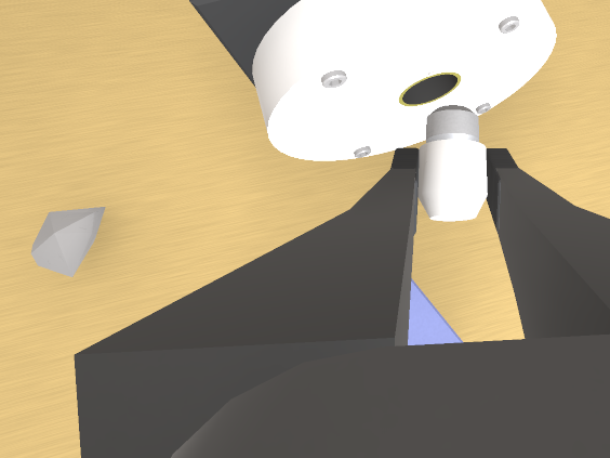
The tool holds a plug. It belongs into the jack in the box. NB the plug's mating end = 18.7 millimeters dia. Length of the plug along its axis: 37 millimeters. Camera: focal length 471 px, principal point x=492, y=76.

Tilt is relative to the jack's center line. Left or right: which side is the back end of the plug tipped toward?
Left

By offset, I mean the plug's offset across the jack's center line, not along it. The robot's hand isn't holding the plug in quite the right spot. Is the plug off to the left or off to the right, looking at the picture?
It's off to the right.

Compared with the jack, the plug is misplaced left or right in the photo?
Right

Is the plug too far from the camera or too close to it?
Too far from the camera, by 18 mm.

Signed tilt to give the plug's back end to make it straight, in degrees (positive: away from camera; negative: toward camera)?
+3°

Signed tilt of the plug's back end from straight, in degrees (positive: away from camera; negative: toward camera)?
-3°

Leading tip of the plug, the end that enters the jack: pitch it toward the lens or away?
Toward the lens
